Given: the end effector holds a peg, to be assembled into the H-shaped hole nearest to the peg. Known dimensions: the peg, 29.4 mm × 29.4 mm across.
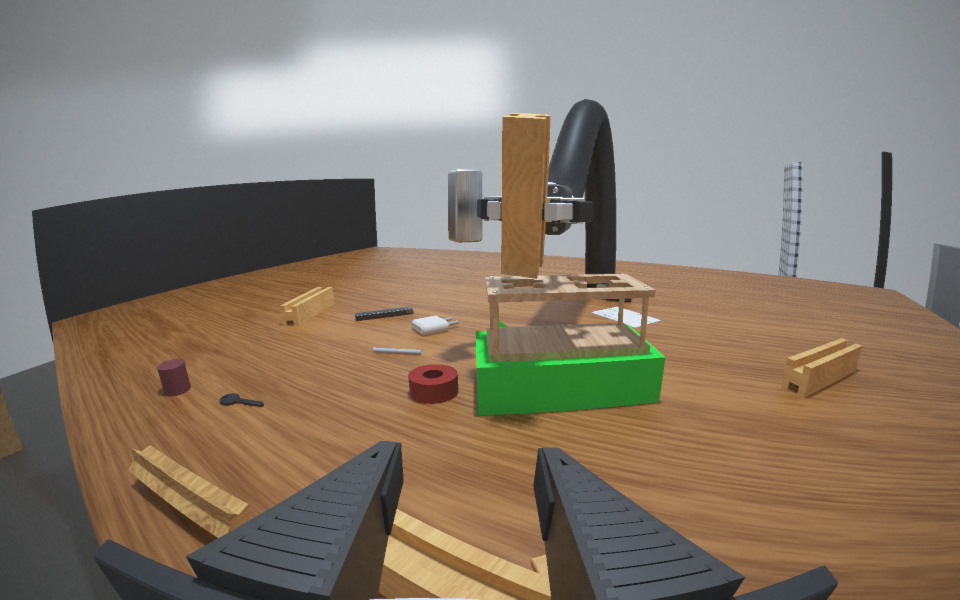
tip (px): (522, 268)
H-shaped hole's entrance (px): (523, 283)
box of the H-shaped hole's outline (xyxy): [502, 279, 546, 288]
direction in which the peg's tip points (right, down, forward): [0.00, 0.85, 0.52]
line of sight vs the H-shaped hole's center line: 78 deg
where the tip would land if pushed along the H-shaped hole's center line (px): (522, 281)
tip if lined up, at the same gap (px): (523, 269)
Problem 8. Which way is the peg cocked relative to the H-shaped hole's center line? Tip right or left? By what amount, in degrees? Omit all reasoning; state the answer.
left, 2 deg
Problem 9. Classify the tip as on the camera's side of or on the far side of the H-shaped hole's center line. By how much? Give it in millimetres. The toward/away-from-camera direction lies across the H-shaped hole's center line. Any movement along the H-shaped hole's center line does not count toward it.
Can't tell exactly from this view: probably between 6 mm to the camera's side and 11 mm to the far side. A closer look or another angle would help.
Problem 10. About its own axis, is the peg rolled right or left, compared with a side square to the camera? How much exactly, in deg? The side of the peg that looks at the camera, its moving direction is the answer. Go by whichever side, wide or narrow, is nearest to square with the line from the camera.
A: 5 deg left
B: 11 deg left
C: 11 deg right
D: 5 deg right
B
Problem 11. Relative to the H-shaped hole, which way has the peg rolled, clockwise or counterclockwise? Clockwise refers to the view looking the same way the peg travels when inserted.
clockwise
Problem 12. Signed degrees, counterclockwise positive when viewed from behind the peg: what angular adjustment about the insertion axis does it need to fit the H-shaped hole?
+19
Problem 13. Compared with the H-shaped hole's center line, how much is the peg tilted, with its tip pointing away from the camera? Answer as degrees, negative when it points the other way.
17
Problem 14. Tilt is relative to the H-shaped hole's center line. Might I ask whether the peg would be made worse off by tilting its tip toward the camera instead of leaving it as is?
No
